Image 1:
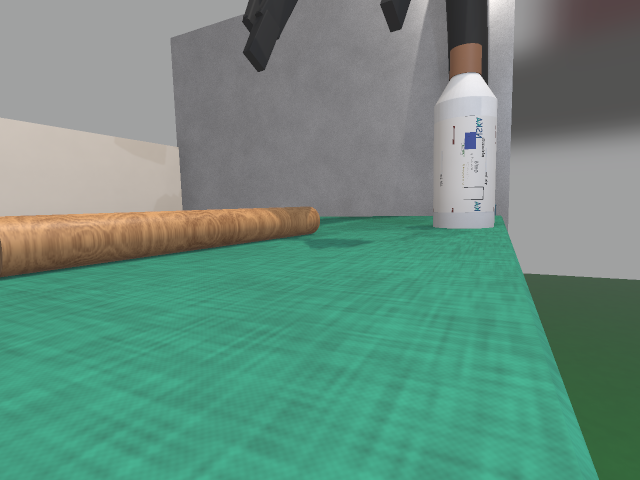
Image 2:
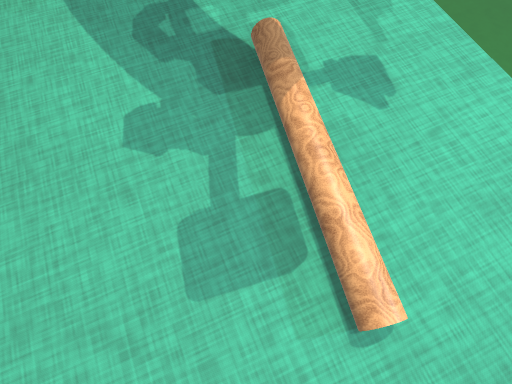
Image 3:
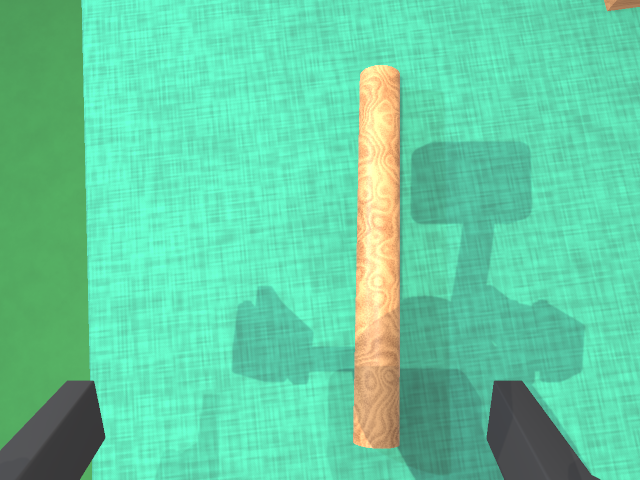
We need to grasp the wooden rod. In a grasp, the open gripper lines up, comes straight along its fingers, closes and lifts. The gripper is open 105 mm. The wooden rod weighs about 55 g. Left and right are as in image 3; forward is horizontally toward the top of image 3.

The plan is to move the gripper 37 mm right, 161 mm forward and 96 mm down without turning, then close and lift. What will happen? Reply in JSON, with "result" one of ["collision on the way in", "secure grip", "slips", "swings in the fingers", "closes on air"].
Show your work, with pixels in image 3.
Open fingertips: [280, 62] and [478, 60]
Their height above the table: 41 mm
Way in: clear.
Between the pads: nothing. They close 14 mm short of it.
Answer: {"result": "closes on air"}

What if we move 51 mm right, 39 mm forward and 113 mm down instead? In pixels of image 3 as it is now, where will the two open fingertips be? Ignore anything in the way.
[308, 294] and [511, 294]
